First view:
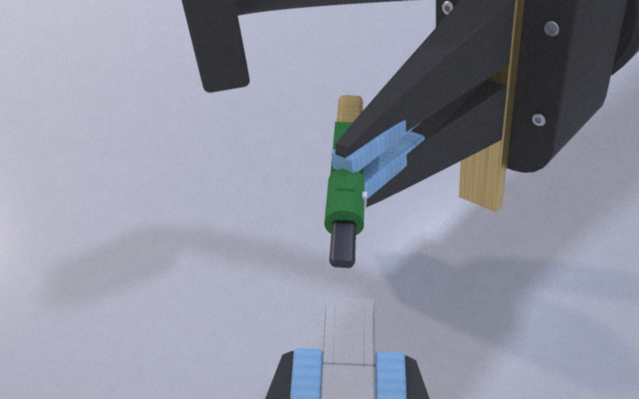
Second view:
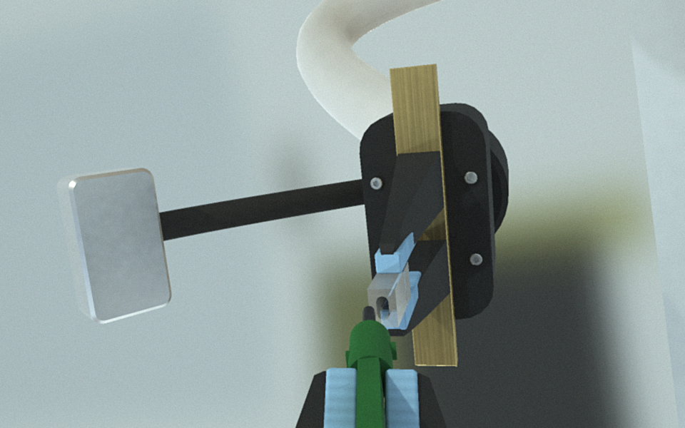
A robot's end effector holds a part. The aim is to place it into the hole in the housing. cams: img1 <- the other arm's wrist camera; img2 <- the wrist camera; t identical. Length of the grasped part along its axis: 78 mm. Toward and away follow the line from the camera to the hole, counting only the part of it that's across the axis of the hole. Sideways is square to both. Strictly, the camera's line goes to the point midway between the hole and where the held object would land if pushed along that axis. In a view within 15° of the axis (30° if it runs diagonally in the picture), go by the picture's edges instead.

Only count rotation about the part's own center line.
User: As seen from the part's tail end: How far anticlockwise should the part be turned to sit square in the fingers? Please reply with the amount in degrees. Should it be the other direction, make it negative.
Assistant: -8

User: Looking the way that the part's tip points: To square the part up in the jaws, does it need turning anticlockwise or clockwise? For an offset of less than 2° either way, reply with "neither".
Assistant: Clockwise

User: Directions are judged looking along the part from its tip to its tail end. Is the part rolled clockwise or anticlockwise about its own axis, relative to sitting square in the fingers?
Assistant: Clockwise

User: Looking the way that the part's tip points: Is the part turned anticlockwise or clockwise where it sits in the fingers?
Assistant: Anticlockwise
